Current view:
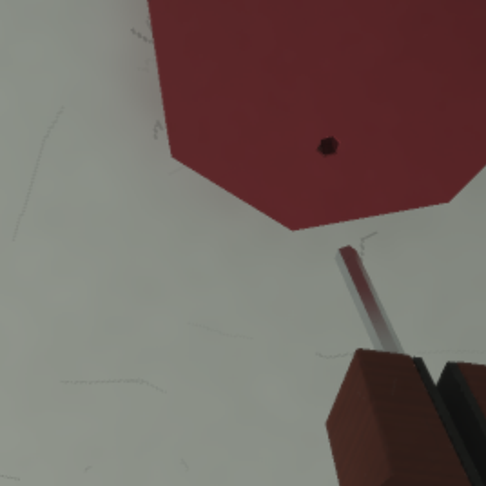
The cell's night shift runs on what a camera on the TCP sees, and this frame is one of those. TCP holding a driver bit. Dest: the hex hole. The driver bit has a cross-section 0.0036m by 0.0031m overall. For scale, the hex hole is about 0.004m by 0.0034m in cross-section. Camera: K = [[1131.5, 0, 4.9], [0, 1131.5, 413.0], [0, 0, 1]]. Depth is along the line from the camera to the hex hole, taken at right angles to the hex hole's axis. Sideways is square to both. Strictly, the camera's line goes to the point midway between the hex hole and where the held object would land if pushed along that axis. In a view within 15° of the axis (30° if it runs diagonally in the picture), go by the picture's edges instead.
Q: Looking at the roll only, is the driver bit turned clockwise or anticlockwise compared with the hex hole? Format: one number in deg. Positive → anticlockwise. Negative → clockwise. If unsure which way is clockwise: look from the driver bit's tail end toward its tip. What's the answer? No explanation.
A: 1
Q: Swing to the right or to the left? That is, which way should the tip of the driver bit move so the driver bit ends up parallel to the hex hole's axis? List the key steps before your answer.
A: Tip at (345, 253)
20 mm back along its center line: (379, 328)
If it were straight, that would be at (374, 327)
The difference has a component of 4.5 px to the right
At about 7.17 px/mm, that's 4.5 / 7.17 = 0.6 mm
Its tail end leans asin(0.6 / 20) = 2° that way, so its tip points to the left
So: right
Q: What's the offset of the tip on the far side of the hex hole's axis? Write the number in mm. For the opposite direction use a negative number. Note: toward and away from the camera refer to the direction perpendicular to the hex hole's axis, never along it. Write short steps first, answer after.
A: Tip at (345, 253), hex hole at (328, 146)
Gap along the axis ≈ 37.6 mm
Pushed straight in, it lands at (302, 144)
Its miss has a component of 12.5 px nearer to the camera
Scale that way ≈ 4.68 px/mm
Offset = 12.5 / 4.68 = 2.7 mm
So: -2.7
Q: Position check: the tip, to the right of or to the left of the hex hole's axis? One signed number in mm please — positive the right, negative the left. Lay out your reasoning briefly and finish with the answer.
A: Tip at (345, 253), hex hole at (328, 146)
Gap along the axis ≈ 37.6 mm
Pushed straight in, it lands at (302, 144)
Its miss has a component of 23.5 px to the left
Scale that way ≈ 5.69 px/mm
Offset = 23.5 / 5.69 = 4.1 mm
So: -4.1
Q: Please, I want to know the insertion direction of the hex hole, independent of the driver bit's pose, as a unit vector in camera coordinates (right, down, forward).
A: [0.02, -0.65, 0.76]
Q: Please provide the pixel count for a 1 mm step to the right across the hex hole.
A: 5.7
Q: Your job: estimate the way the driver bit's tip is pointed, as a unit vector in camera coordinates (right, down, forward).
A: [-0.02, -0.65, 0.76]
